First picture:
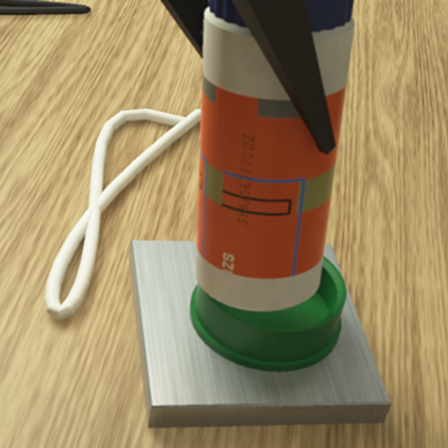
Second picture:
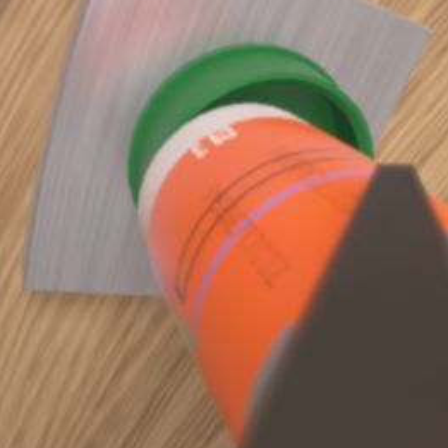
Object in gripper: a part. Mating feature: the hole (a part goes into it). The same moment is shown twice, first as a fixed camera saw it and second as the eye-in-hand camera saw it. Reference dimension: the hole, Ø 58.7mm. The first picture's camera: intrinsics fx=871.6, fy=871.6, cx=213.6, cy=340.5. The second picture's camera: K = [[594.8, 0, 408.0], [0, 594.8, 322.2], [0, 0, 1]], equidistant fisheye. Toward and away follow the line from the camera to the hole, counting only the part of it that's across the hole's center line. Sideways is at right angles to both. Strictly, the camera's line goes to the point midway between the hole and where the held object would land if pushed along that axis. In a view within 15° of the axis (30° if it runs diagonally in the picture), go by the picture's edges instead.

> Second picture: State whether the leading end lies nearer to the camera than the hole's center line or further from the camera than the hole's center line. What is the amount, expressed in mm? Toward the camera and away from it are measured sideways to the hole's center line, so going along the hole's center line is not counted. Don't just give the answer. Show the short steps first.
The second picture: leading end at (238, 204), hole at (267, 188)
The first picture: leading end at (257, 279), hole at (273, 280)
Let g be the gap along the axis, d the offset away from the second picture's camera, and s the offset to the right in the second picture
s ≈ -8.7 mm
In the second picture it looks -1.5 mm out along the axis: 0.58 g + 0.81 d + 0.04 s = -1.5
In the first picture it looks -1.0 mm out along the axis: 0.78 g - 0.21 d + 0.59 s = -1.0
Solving: g = 4.1 mm, d = -4.4 mm
Final answer: 4.4 mm nearer
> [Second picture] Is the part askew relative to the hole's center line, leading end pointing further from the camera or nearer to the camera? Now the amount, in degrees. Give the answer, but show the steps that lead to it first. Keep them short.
If it were straight, the part would be seen about 35° from end-on
It's seen about 27° from end-on
Its rear end leans 35 - 27 = 8° nearer to the camera, so its leading end points further from the camera
Final answer: 8° further
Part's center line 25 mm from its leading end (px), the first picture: (261, 228)
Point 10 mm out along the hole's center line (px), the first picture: (277, 262)
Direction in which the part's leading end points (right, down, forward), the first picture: [-0.04, 0.81, 0.59]
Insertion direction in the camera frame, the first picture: [-0.13, 0.72, 0.69]
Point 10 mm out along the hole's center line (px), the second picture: (281, 206)
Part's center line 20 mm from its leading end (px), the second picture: (264, 233)
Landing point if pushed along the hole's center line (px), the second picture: (233, 197)
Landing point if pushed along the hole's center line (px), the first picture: (255, 286)
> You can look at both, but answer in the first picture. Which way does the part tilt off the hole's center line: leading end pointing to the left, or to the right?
Right
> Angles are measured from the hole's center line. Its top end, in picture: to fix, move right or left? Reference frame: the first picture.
right
